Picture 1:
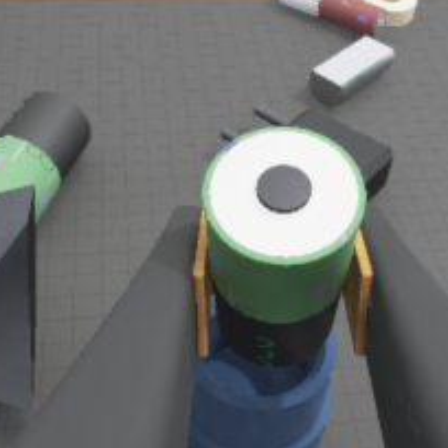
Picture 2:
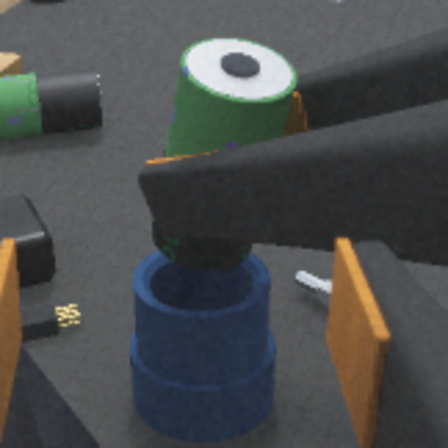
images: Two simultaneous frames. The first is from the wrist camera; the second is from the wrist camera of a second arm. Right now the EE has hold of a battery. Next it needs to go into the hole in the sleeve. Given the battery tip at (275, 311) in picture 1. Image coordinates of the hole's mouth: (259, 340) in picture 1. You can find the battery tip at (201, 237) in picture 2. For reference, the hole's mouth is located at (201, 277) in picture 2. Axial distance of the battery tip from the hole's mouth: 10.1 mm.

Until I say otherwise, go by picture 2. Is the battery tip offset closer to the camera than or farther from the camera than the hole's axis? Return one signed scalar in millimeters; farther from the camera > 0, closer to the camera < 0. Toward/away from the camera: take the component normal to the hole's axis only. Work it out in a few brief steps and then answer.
Picture 2: lower end at (201, 237), hole at (201, 277)
Picture 1: lower end at (275, 311), hole at (259, 340)
Let g be the gap along the axis, d the offset away from picture 2's camera, and s the offset to the right in picture 2
s ≈ 0.2 mm
In picture 2 it looks 10.0 mm out along the axis: 0.84 g + 0.55 d = 10.0
In picture 1 it looks 2.4 mm across the axis (right is positive): 0.82 d + 0.57 s = 2.4
Solving: g = 10.1 mm, d = 2.8 mm
Final answer: 2.8
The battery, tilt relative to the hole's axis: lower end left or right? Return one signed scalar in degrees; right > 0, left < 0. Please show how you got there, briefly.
Lower end at (201, 237)
50 mm back along its center line: (239, 67)
If it were straight, that would be at (198, 48)
The difference has a component of 39.9 px right
At about 4.49 px/mm, that's 39.9 / 4.49 = 8.9 mm
Its upper end leans asin(8.9 / 50) = 10° that way, so its lower end points left
Final answer: -10
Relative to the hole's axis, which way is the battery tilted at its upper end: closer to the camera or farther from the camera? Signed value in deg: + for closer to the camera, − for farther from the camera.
10
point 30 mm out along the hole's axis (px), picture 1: (271, 256)
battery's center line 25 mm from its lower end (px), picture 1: (278, 260)
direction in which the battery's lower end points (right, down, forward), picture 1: [0.00, 0.47, 0.88]
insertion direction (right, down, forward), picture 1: [-0.07, 0.67, 0.74]
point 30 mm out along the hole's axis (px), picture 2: (199, 173)
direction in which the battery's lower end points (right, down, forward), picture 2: [-0.12, 0.71, 0.69]
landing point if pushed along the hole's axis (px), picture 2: (202, 271)
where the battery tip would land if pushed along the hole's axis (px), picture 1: (271, 337)
